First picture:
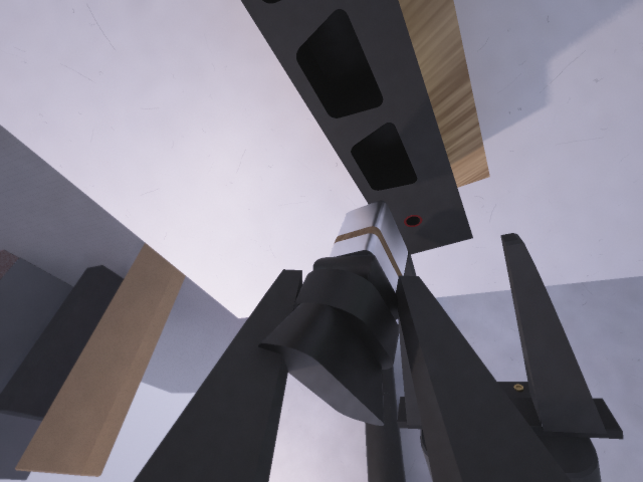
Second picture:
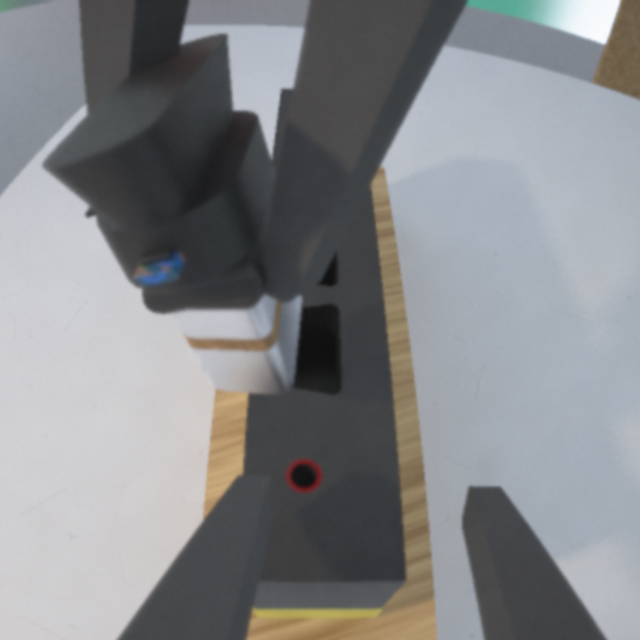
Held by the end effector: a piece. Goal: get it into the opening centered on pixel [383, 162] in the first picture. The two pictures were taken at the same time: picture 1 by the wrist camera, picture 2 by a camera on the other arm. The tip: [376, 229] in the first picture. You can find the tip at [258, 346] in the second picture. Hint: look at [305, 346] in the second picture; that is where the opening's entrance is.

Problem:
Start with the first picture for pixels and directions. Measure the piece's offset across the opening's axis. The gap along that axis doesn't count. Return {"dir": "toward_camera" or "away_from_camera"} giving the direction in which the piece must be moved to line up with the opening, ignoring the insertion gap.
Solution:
{"dir": "toward_camera"}
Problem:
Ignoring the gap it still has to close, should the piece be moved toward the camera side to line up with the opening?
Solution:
Yes
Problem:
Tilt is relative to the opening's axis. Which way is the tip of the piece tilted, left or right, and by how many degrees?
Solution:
Right, 15 degrees
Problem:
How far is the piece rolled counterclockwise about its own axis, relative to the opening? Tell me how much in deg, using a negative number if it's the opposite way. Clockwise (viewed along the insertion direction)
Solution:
-2
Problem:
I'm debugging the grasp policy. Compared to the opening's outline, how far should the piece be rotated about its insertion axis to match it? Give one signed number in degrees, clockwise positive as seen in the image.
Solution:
-2°
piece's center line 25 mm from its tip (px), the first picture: [362, 277]
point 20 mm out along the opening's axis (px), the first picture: [387, 195]
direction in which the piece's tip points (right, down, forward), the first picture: [0.32, -0.73, 0.60]
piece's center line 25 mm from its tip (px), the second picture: [224, 264]
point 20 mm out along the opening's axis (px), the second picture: [305, 298]
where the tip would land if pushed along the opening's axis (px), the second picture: [264, 393]
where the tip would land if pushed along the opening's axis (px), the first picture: [374, 196]
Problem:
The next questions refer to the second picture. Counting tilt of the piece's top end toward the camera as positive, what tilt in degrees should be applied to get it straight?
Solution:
8°
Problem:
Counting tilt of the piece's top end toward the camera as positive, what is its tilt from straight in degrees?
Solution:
-8°
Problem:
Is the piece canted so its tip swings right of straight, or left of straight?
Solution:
Right
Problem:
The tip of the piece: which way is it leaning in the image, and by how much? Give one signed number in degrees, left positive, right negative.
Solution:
-13°
